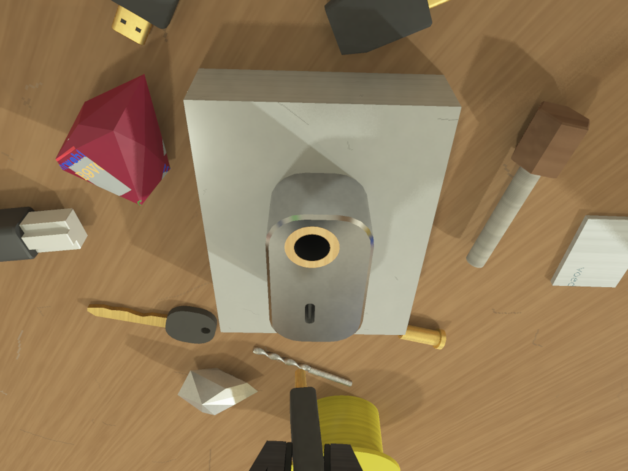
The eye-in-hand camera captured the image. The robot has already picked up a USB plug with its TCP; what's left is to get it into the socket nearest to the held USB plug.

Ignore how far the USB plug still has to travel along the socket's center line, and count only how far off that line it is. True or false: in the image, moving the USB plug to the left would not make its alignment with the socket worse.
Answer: False
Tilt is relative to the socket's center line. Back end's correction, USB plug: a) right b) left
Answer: b
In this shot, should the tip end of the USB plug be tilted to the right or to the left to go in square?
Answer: It should be tilted to the right.
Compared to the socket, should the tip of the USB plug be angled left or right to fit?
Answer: Right.
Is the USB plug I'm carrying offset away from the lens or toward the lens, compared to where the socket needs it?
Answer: It's offset away from the lens.
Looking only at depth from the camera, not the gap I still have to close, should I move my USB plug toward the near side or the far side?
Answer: Toward the near side.
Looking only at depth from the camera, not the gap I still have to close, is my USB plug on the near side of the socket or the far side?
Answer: It's on the far side.
